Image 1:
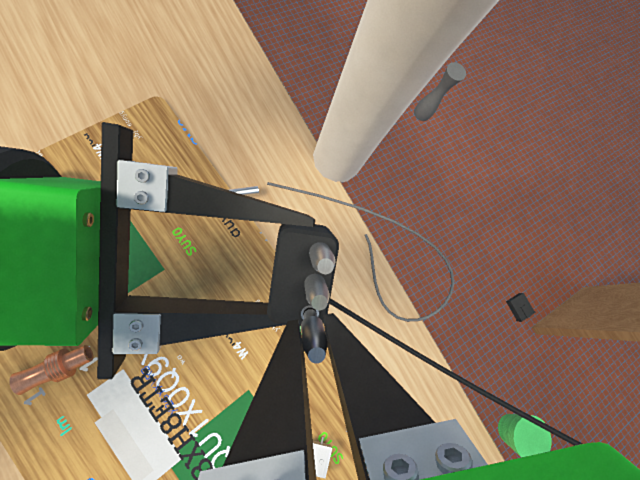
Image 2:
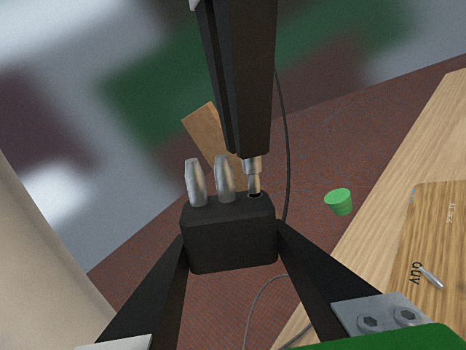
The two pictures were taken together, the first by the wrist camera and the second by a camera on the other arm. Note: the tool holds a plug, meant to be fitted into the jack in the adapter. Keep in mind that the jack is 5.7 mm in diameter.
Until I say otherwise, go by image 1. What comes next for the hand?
It's lined up and straight, so guide it straight in.
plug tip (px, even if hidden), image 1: (310, 314)
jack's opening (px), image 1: (309, 313)
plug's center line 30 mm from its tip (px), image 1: (316, 352)
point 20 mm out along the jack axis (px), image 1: (313, 336)
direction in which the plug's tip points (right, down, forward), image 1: [-0.10, -0.18, 0.98]
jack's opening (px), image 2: (255, 194)
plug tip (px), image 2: (254, 192)
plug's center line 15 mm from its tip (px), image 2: (251, 162)
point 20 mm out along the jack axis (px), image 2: (250, 153)
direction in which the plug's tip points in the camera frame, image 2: [0.12, 0.93, 0.34]
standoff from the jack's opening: 1.0 mm
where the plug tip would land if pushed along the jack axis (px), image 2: (254, 194)
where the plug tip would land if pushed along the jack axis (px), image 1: (310, 313)
